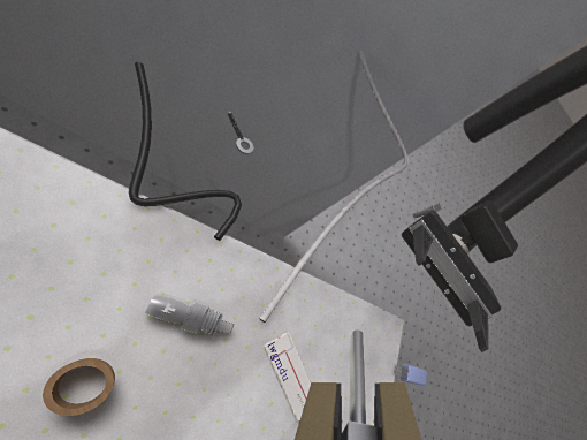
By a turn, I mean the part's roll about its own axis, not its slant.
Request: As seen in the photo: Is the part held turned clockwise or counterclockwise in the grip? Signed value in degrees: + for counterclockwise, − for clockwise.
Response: -20
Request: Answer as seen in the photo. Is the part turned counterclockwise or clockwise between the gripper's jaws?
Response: Clockwise
